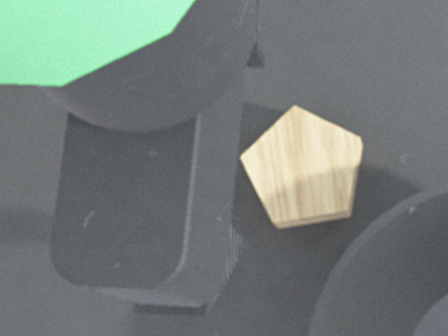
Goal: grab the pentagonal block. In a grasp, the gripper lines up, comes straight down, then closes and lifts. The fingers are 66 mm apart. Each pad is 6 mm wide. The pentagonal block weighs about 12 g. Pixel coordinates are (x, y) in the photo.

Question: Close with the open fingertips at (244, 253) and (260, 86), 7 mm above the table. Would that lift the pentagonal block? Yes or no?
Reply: No
